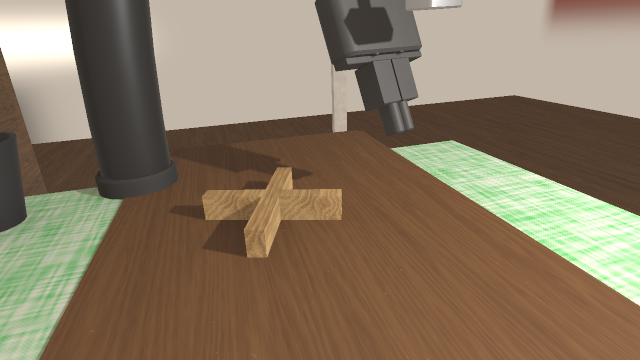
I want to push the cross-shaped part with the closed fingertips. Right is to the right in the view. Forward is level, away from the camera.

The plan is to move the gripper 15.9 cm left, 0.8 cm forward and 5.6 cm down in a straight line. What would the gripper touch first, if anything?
The cross-shaped part
